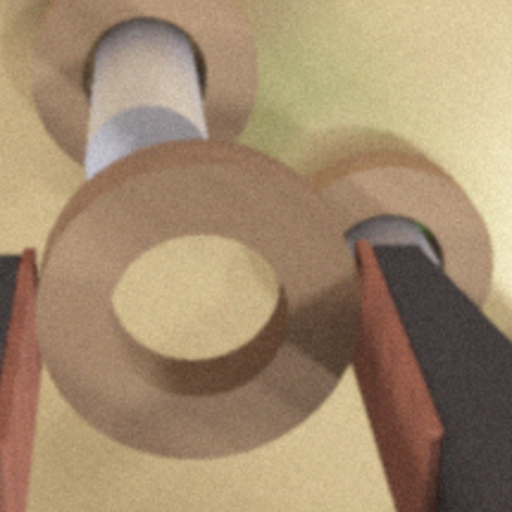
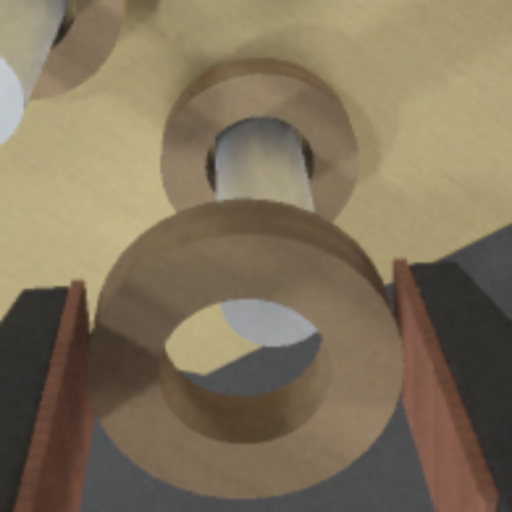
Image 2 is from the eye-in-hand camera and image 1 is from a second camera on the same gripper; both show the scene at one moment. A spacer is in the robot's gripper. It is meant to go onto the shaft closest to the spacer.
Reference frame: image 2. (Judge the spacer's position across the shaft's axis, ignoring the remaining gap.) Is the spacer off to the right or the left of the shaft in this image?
The left
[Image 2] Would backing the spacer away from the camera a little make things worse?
No
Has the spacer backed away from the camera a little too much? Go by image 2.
No
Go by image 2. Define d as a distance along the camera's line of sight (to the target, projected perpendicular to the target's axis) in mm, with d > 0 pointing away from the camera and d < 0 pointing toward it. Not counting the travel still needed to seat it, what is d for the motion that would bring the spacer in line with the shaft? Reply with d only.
8
